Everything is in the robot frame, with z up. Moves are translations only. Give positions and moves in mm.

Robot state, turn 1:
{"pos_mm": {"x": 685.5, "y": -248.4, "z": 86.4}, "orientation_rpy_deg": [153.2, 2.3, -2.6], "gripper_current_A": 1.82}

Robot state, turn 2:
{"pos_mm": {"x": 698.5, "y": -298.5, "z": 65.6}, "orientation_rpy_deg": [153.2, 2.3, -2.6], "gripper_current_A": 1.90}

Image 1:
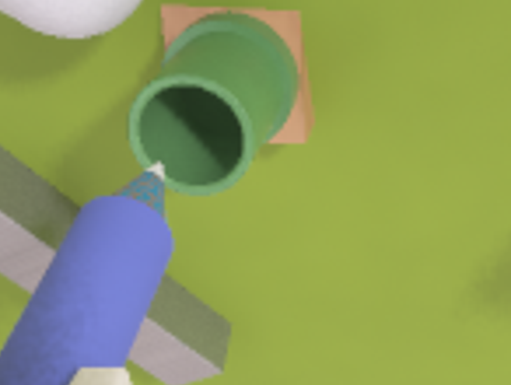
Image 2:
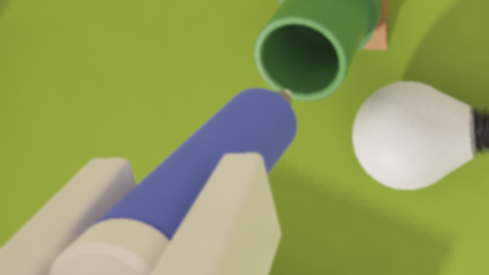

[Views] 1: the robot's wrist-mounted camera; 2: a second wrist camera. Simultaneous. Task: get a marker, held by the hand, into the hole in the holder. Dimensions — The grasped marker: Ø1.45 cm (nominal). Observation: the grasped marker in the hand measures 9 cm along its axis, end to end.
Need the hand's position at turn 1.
{"x": 685.5, "y": -248.4, "z": 86.4}
